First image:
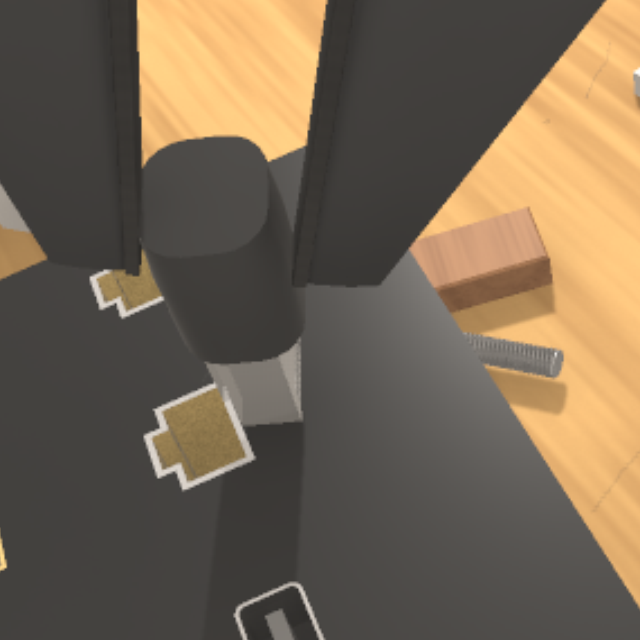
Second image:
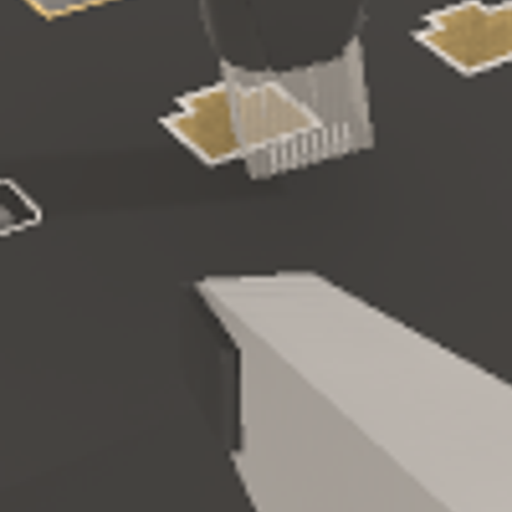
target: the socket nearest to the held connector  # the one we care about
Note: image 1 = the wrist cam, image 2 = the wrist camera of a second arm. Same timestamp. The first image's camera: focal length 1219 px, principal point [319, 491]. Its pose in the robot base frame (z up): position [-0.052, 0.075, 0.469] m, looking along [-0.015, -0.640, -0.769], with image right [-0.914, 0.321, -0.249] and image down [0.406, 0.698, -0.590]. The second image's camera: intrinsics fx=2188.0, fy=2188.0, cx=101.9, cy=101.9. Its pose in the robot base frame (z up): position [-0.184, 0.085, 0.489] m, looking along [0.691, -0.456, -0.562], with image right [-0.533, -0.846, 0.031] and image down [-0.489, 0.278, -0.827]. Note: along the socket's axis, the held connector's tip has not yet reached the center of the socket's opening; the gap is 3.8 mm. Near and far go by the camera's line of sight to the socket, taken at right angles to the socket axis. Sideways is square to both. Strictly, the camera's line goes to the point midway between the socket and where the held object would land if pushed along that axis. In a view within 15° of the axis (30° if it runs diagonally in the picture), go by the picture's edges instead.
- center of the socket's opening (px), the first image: [203, 433]
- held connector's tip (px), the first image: [272, 378]
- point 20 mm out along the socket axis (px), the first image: [140, 311]
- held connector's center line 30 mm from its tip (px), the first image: [210, 218]
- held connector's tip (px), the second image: [303, 141]
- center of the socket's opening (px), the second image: [242, 122]
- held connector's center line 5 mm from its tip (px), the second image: [296, 102]
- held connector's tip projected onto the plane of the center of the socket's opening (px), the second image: [299, 174]
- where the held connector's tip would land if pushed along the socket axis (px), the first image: [281, 400]
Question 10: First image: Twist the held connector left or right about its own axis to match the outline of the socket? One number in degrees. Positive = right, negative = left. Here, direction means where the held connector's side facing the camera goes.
21
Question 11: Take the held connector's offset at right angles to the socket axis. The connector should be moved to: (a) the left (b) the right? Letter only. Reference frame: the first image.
a
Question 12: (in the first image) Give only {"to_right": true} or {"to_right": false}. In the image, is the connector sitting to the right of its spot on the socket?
{"to_right": true}
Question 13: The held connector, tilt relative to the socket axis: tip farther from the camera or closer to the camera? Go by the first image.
farther
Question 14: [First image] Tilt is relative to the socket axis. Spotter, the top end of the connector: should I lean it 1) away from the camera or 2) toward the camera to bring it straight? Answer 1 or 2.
1
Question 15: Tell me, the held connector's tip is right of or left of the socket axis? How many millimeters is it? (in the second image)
right, 6 mm
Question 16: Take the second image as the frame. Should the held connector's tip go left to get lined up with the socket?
yes
